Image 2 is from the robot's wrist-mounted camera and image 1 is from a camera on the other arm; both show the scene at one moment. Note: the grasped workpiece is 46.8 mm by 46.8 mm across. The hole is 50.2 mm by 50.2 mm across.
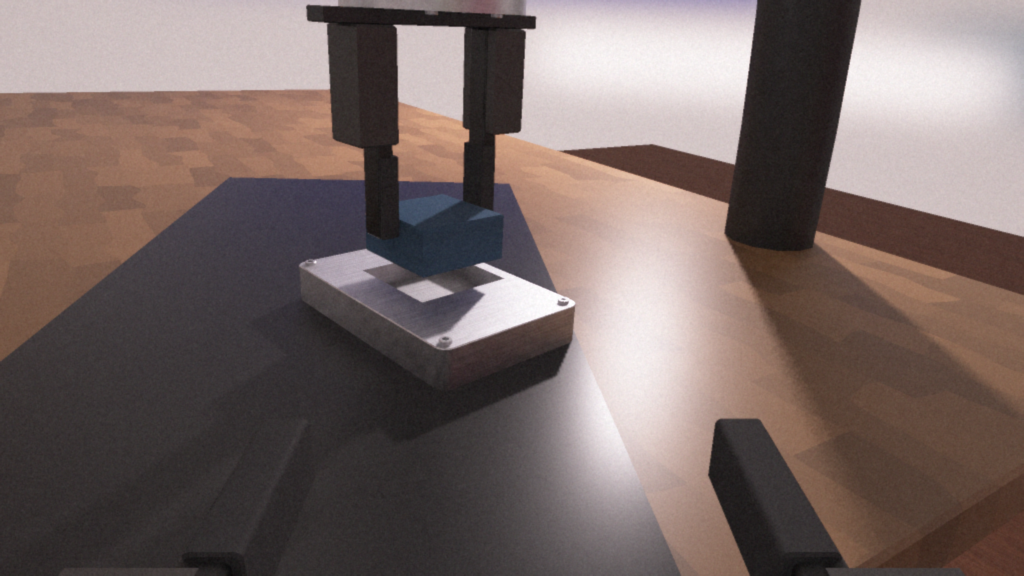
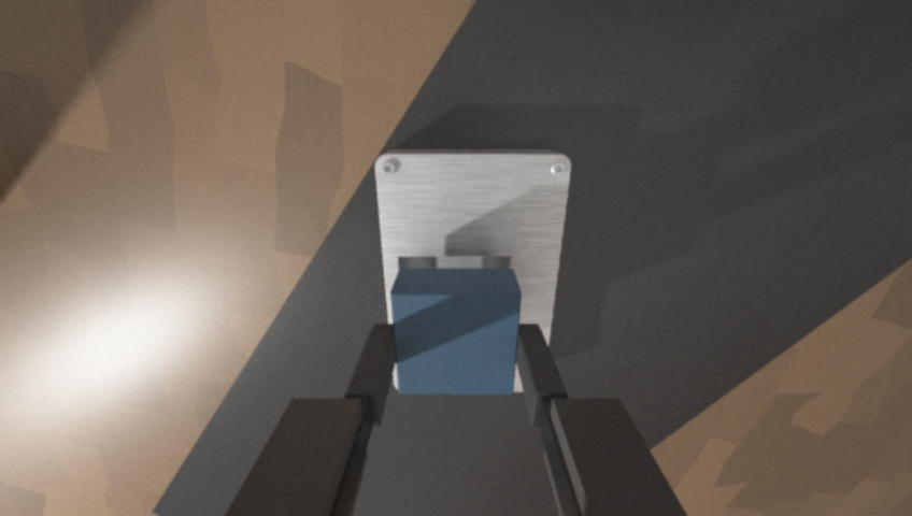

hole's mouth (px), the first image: (433, 274)
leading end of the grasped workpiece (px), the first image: (433, 254)
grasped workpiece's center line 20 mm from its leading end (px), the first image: (434, 214)
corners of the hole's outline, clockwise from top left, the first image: (362, 270), (443, 251), (505, 278), (422, 302)
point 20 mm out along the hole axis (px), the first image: (434, 235)
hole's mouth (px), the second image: (454, 305)
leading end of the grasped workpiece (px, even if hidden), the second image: (456, 316)
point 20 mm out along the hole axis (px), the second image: (454, 330)
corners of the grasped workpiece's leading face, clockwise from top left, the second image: (401, 268), (511, 269), (505, 358), (407, 357)
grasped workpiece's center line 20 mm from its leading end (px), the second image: (455, 344)
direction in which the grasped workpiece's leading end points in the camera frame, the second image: [0.01, -0.38, 0.92]
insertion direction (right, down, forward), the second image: [0.00, -0.38, 0.92]
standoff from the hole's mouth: 11 mm
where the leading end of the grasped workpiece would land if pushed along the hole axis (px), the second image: (456, 303)
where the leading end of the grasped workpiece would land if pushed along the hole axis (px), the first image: (433, 275)
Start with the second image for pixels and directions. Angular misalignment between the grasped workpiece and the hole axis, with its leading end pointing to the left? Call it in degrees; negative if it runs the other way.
0
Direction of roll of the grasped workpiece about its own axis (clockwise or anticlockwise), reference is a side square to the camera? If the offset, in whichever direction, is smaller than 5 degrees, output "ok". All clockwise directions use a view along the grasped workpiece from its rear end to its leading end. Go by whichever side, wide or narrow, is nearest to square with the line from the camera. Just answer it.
ok
